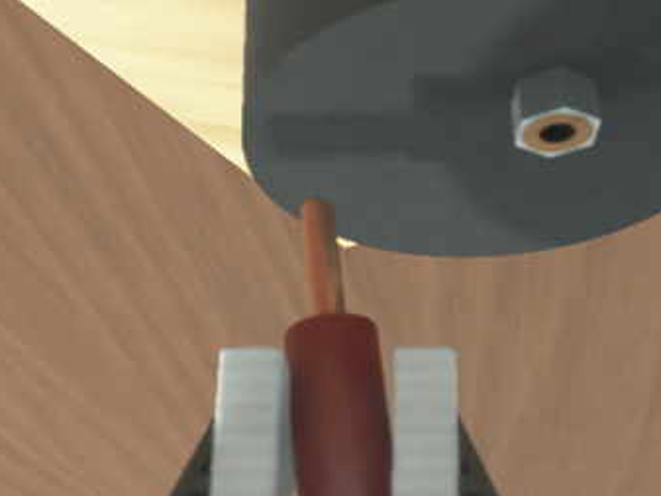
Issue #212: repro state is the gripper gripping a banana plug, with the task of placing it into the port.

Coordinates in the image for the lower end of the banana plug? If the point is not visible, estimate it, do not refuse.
[316, 203]

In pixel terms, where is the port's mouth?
[557, 133]

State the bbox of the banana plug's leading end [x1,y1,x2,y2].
[305, 197, 328, 210]

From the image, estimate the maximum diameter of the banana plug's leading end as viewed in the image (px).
23 px

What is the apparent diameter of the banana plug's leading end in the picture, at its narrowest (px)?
13 px

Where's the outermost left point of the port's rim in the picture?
[538, 134]

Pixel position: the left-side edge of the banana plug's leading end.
[305, 205]

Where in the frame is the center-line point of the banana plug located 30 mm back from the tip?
[341, 433]

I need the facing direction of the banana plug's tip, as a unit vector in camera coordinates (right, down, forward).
[-0.13, -0.86, 0.50]

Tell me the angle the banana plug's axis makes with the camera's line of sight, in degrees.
56°

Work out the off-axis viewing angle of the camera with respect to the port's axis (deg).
58°

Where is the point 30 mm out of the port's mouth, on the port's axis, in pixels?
[584, 371]

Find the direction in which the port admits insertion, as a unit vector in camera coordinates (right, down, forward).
[-0.04, -0.90, 0.43]

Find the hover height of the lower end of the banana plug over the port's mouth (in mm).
4.8 mm

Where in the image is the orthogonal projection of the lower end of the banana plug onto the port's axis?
[561, 168]

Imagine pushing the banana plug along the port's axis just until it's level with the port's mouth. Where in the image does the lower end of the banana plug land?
[316, 169]

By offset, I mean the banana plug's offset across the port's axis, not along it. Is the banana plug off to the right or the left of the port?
It's off to the left.

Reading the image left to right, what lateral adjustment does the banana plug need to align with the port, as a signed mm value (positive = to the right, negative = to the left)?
+29.3 mm

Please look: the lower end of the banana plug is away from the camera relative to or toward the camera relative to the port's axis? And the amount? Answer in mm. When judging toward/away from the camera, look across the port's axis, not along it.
Away, 5.1 mm

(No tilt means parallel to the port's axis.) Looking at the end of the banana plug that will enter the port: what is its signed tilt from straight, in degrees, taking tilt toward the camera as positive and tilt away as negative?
-4°

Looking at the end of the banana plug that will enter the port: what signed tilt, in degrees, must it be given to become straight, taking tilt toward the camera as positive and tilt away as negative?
4°
